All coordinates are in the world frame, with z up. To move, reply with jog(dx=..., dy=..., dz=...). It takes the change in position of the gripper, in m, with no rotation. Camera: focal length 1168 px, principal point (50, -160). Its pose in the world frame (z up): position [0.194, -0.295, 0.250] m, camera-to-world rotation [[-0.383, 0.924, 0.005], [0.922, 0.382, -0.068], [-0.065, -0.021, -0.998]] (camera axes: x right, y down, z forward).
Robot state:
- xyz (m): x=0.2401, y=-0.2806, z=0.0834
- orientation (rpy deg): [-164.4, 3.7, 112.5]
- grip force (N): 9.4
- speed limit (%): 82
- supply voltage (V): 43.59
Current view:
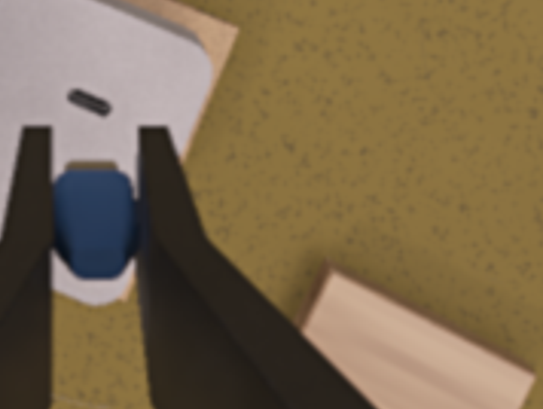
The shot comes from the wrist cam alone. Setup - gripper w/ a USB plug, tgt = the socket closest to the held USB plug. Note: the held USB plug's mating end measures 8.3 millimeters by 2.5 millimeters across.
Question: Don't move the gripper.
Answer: jog(dx=0.0000, dy=0.0000, dz=0.0000)

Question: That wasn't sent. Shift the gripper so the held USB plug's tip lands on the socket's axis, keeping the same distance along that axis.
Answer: jog(dx=0.0000, dy=-0.0019, dz=0.0000)
